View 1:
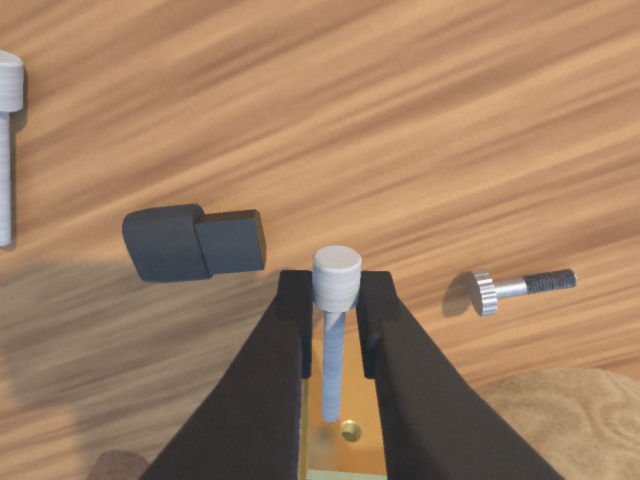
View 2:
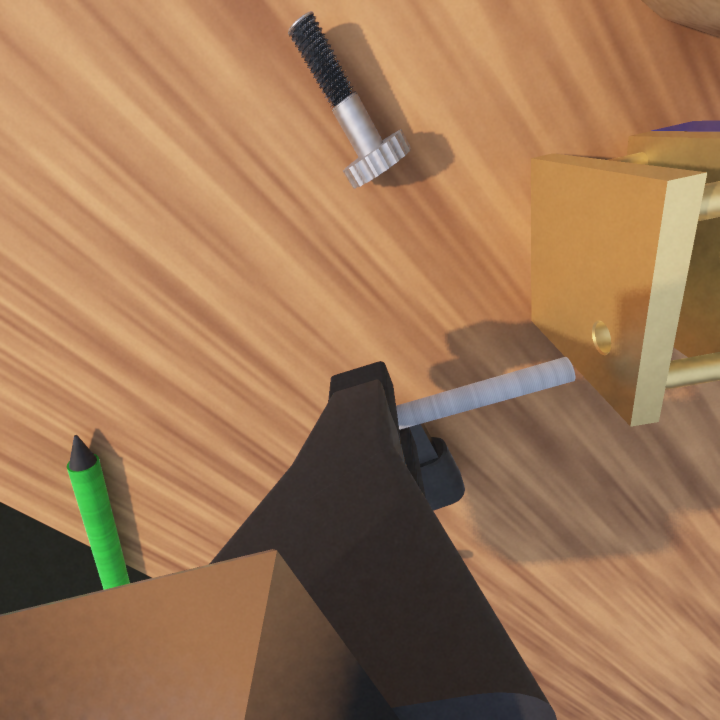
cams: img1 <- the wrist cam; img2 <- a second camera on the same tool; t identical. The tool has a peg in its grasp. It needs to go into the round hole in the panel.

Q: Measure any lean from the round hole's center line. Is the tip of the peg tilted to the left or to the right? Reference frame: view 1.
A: The tip is tilted to the right.

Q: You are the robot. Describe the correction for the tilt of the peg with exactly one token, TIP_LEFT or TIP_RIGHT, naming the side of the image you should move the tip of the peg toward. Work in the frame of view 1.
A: TIP_LEFT

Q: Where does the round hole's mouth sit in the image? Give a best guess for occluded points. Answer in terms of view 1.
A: [351, 431]

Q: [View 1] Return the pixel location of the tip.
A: [330, 413]

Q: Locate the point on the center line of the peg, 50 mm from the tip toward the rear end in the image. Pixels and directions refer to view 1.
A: [336, 267]

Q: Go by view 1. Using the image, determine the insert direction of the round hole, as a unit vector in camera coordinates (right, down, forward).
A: [-0.15, 0.85, 0.51]

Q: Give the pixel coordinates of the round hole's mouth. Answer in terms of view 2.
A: [601, 337]

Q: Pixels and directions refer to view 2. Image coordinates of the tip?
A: [569, 368]

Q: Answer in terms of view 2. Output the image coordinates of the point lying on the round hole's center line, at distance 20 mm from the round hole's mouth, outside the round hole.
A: [494, 357]

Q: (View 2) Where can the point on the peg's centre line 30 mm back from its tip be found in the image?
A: [424, 409]

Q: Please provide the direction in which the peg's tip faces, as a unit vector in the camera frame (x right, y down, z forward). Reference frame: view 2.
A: [0.94, -0.29, -0.17]

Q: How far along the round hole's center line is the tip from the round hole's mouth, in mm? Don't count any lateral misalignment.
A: 4.9 mm

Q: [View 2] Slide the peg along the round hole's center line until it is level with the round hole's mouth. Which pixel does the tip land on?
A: [594, 364]

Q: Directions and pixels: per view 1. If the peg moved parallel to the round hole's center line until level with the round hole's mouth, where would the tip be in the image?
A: [327, 424]
